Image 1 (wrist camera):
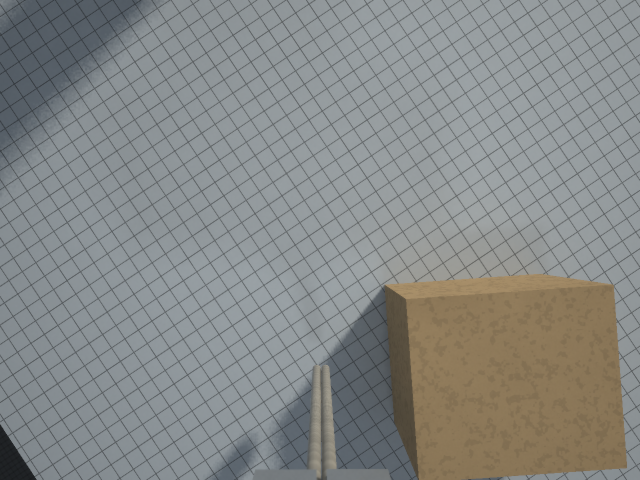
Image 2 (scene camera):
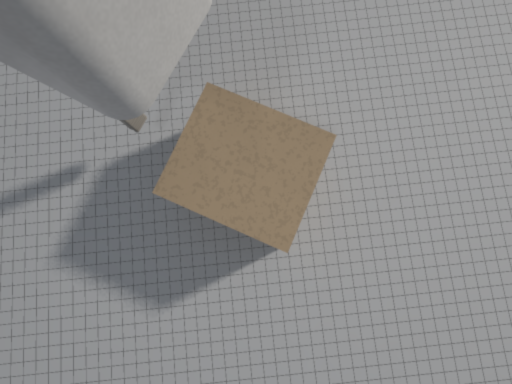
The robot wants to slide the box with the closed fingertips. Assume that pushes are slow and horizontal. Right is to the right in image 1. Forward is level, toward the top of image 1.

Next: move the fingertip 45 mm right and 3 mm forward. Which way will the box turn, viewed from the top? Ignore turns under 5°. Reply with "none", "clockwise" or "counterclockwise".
none

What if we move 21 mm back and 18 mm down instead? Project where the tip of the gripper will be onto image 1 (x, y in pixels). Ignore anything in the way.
(321, 407)

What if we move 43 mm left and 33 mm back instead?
(222, 453)
